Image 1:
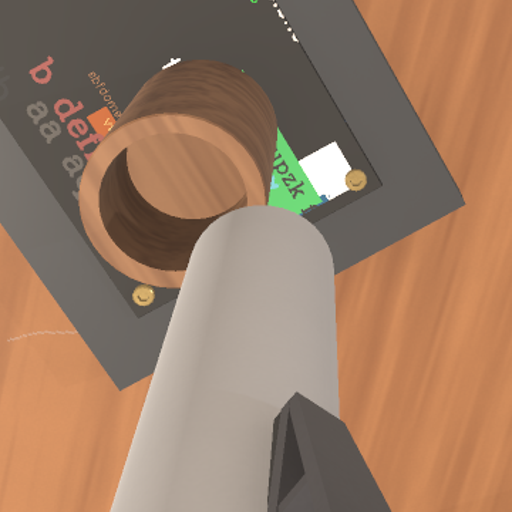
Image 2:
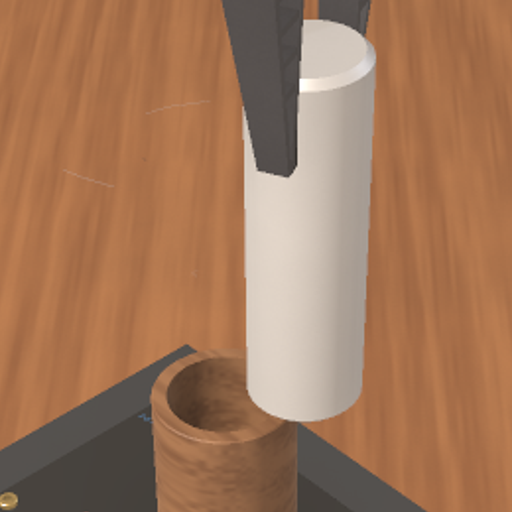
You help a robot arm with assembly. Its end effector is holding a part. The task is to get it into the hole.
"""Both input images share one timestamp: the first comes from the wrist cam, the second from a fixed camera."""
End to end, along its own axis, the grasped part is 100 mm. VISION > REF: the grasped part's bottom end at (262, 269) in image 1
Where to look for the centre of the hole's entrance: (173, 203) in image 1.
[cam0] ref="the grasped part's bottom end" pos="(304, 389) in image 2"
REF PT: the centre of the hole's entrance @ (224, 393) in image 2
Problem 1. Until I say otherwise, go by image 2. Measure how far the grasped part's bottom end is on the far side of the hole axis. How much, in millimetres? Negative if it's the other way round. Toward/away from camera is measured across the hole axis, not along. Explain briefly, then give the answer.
Image 2: tip at (304, 389), hole at (224, 393)
Image 1: tip at (262, 269), hole at (173, 203)
Let g be the gap along the axis, d the offset away from image 2's camera, and s the offset to the right in image 2
s ≈ 21.1 mm
In image 2 it looks 0.4 mm out along the axis: 0.76 g + 0.65 d - 0.02 s = 0.4
In image 1 it looks 6.2 mm out along the axis: 0.37 g - 0.91 d - 0.16 s = 6.2
Solving: g = 7.5 mm, d = -7.5 mm
=> -7.5

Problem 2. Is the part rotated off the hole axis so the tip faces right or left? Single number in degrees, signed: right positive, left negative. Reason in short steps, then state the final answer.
Tip at (304, 389)
50 mm back along its center line: (306, 231)
If it were straight, that would be at (306, 231)
The difference has a component of 0.0 px right
At about 4.15 px/mm, that's 0.0 / 4.15 = 0.0 mm
Its rear end leans asin(0.0 / 50) = 0° that way
=> 0
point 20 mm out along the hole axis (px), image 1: (158, 239)
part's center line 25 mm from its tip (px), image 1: (254, 325)
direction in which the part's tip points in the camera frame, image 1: [-0.08, -0.24, 0.97]
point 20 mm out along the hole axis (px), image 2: (222, 334)
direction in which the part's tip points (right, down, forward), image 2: [0.07, 0.72, 0.69]
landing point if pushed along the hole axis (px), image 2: (304, 411)
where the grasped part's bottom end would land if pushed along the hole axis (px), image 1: (264, 254)

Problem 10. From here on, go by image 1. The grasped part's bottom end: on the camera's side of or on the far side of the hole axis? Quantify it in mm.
6.7 mm to the far side
